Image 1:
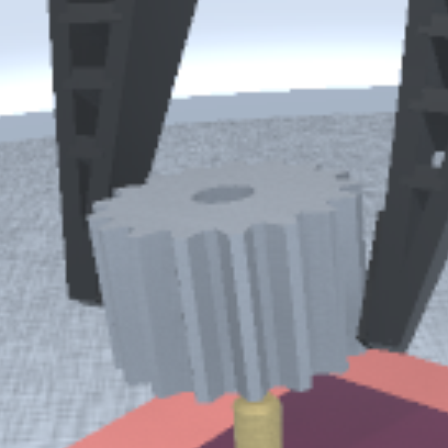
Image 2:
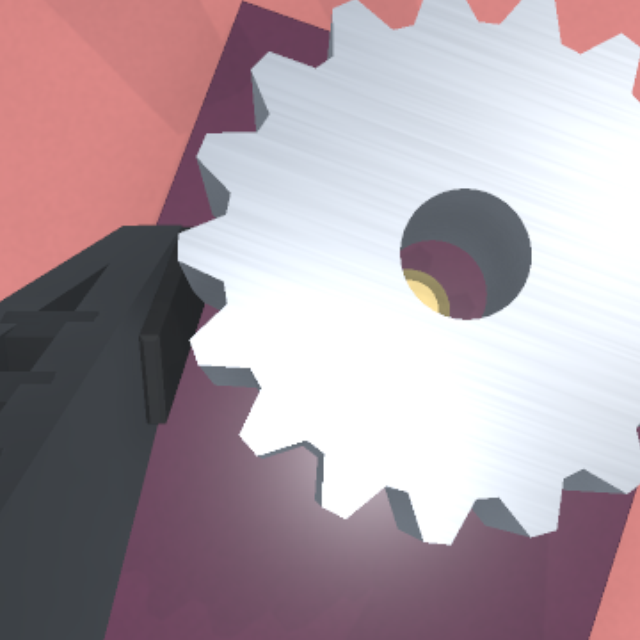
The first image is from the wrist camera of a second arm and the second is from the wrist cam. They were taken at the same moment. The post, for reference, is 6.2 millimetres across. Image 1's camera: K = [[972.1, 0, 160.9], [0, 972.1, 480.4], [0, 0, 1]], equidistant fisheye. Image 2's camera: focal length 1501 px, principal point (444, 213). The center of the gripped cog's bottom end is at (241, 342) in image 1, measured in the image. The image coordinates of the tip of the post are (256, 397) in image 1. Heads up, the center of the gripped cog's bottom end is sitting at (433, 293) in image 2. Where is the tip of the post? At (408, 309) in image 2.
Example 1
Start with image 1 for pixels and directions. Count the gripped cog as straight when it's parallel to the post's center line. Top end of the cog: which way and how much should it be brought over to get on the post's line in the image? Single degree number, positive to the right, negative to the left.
3°
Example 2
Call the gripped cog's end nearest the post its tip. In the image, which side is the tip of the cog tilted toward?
Right
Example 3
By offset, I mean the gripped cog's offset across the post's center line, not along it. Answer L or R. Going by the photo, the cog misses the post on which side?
L
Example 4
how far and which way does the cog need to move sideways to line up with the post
1.5 mm right
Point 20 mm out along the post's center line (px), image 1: (249, 249)
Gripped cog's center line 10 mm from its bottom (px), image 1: (232, 267)
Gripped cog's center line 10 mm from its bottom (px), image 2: (448, 275)
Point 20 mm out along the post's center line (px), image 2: (417, 279)
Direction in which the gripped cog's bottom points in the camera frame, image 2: [-0.10, 0.17, 0.98]
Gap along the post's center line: 7.7 mm
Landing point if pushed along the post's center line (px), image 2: (428, 304)
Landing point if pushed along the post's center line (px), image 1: (244, 397)
